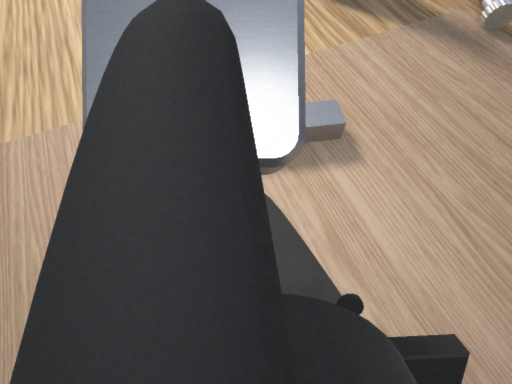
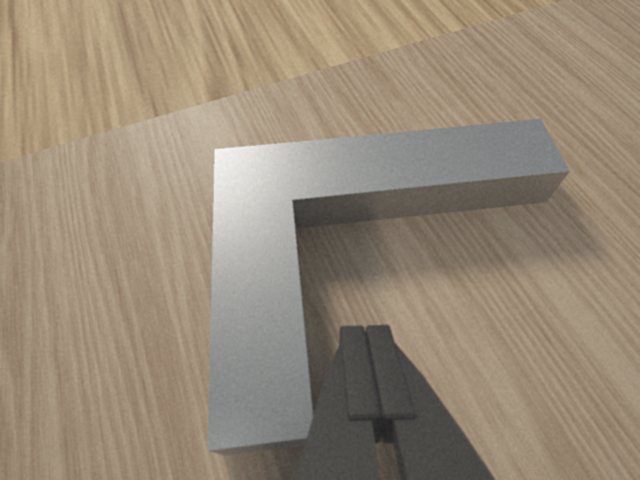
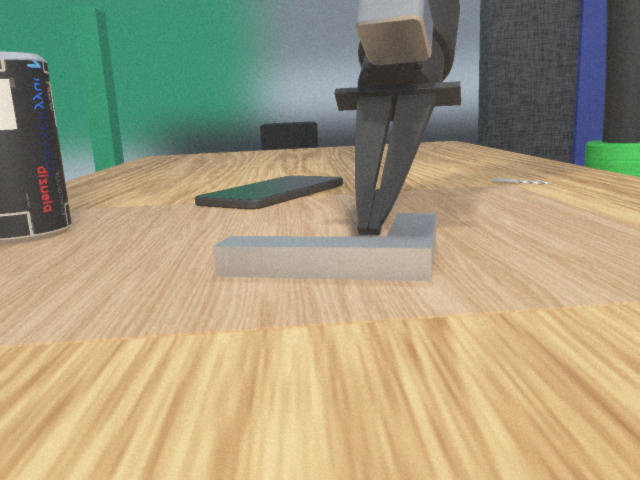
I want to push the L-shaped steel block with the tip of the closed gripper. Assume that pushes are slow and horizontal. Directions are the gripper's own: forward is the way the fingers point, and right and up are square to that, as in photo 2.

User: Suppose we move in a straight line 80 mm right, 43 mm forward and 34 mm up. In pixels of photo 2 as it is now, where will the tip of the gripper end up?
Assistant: [601, 161]

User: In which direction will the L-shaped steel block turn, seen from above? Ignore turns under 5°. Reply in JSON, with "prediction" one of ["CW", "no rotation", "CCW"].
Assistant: {"prediction": "no rotation"}

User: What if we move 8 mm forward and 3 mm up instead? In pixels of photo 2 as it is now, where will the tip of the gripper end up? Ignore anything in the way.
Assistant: [361, 310]
